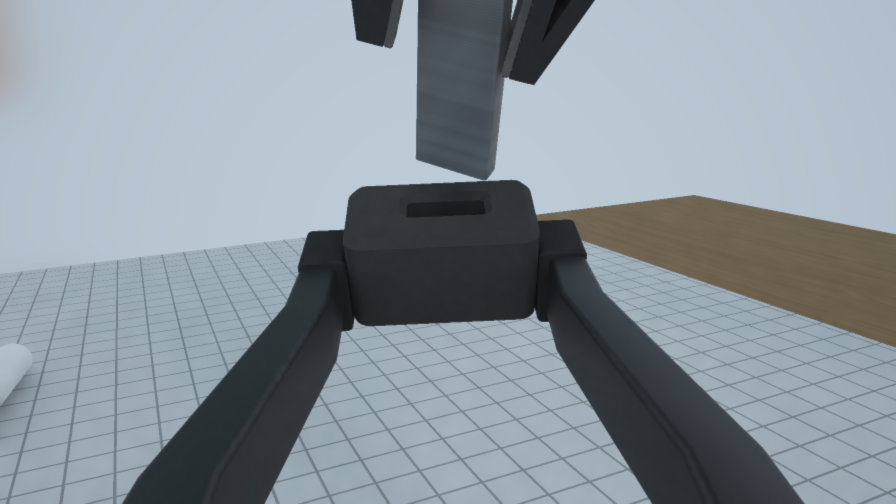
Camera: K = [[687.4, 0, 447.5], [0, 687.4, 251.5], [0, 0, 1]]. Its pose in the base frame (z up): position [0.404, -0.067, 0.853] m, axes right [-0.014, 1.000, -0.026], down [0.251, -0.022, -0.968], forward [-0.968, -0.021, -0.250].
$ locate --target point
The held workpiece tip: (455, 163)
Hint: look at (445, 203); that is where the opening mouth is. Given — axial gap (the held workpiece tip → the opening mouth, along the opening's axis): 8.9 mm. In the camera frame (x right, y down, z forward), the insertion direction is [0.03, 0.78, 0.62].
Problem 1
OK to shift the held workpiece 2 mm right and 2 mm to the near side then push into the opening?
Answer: No. That move goes the wrong way. Swing the held workpiece's back end 4.1° left and 3.5° to the far side, pivoting on its tip. Twist it 27.0° counterclockwise, as seen from its back end. Move the held workpiece 2 mm left and 2 mm to the near side. Then guide it straight in.

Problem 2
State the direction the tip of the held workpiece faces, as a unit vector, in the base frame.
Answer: [-0.46, -0.07, -0.88]

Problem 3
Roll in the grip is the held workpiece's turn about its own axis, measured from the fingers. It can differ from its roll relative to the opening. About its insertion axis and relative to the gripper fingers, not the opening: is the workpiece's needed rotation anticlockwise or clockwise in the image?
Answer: anticlockwise

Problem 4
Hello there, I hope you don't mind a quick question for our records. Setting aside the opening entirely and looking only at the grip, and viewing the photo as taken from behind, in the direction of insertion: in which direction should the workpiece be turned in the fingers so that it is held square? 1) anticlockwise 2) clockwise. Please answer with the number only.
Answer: 1

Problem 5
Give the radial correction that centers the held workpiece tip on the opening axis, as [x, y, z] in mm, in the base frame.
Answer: [1.4, -2.3, -0.6]

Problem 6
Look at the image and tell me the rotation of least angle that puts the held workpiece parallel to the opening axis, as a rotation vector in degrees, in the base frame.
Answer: [4, -3, -2]

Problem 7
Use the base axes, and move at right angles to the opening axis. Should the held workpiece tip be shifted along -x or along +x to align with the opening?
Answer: +x

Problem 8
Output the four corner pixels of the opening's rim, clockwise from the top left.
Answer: (406, 197), (483, 194), (485, 210), (406, 213)

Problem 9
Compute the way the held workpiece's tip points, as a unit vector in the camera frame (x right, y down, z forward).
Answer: [-0.04, 0.74, 0.67]

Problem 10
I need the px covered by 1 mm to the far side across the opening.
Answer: 2.7

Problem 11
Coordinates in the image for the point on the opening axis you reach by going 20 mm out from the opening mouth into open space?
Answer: (442, 119)

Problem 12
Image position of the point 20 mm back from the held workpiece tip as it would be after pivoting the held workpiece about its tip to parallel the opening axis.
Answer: (452, 72)

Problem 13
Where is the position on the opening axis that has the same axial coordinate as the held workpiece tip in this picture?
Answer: (444, 168)

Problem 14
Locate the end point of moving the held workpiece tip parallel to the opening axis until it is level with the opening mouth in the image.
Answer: (456, 199)
